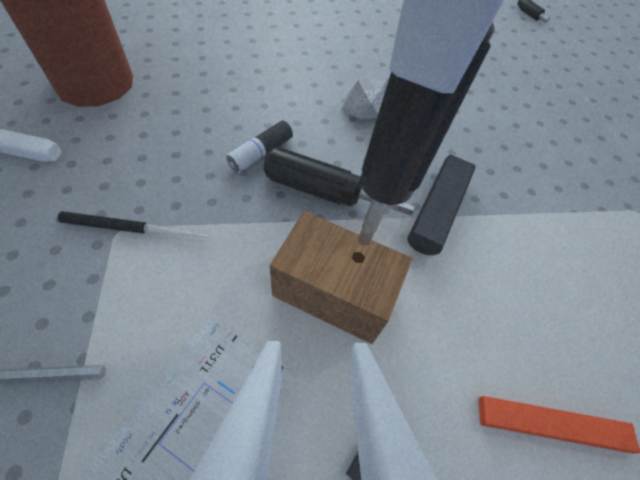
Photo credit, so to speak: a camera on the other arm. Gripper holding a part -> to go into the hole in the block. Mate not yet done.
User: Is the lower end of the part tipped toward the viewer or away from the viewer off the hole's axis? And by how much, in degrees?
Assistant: toward, 3.6°
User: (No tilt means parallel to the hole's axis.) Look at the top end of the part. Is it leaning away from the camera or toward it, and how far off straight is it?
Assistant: Away from the camera, 3.6 degrees
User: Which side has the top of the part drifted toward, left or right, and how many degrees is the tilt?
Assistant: Right, 1.6°
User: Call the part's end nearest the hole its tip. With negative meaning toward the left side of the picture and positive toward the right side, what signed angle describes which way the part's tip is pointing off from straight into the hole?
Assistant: -1.6°
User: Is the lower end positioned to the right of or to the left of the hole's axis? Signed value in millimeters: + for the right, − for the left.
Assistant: 0
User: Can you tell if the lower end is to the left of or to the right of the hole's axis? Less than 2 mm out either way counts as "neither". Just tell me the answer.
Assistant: neither
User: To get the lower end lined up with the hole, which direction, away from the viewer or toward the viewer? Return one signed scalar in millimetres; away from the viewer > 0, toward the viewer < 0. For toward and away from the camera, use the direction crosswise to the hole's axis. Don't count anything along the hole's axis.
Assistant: 0
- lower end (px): (364, 240)
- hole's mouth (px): (358, 257)
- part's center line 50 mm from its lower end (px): (396, 160)
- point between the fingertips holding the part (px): (434, 57)
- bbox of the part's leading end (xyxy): [357, 235, 370, 246]
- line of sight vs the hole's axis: 30.5°
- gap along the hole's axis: 16 mm
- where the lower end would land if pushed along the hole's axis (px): (358, 257)
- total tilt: 3.9°
